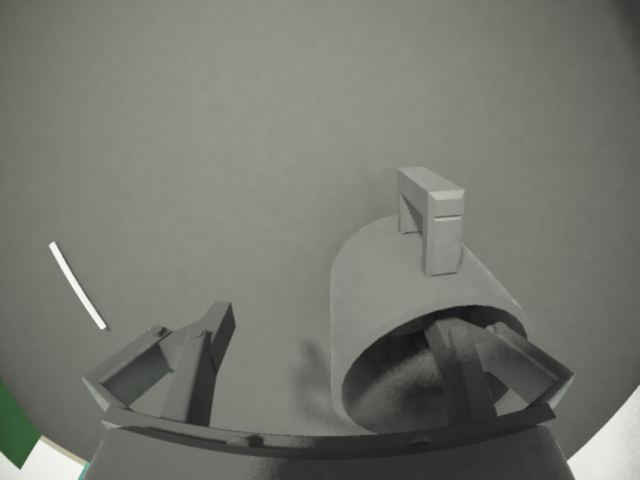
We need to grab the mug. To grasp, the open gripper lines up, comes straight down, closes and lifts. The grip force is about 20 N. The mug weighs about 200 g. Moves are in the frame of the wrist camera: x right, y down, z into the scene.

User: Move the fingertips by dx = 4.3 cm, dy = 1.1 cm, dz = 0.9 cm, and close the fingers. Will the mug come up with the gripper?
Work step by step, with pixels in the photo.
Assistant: Open fingertips: (343, 336) and (500, 325)
Their height above the table: 4.9 cm
Way in: a finger hits the mug at (346, 375).
Answer: No.
